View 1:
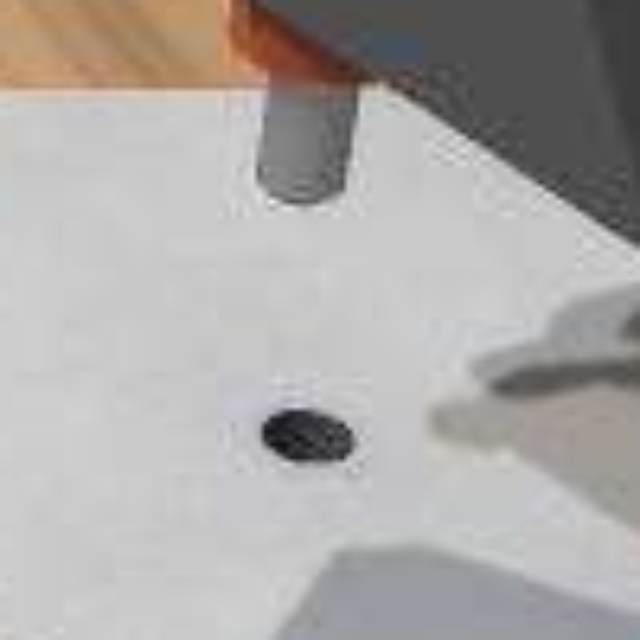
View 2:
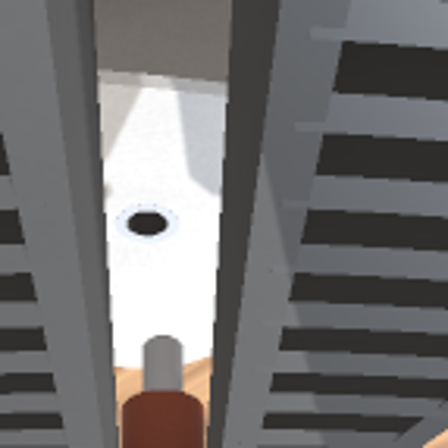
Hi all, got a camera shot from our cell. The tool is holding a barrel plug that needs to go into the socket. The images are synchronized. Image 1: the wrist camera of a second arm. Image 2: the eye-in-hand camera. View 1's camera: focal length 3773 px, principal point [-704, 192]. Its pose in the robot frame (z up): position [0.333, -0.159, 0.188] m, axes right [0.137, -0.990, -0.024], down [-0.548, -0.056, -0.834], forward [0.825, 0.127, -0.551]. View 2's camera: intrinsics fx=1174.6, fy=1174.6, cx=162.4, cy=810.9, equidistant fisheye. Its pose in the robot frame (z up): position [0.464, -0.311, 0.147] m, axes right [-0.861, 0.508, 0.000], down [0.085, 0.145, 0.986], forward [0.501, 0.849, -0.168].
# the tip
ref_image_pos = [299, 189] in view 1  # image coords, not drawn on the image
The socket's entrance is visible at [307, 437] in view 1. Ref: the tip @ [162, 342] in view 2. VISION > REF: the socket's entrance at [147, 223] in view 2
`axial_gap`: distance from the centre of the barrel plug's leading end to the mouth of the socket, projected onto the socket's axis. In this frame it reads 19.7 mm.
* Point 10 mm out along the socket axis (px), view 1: [327, 312]
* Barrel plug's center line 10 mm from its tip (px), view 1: [319, 51]
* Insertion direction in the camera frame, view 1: [0.02, 0.83, 0.55]
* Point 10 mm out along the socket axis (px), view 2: [146, 277]
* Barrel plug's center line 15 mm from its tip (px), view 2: [162, 435]
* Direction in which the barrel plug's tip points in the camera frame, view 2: [0.00, -0.99, 0.17]
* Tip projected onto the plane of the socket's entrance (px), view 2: [162, 232]
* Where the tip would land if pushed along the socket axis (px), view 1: [262, 442]

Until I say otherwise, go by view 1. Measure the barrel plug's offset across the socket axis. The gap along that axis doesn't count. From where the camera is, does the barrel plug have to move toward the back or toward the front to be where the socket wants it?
back

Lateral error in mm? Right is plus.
-2.8 mm

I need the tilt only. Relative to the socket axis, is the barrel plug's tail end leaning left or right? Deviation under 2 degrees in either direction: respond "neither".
neither
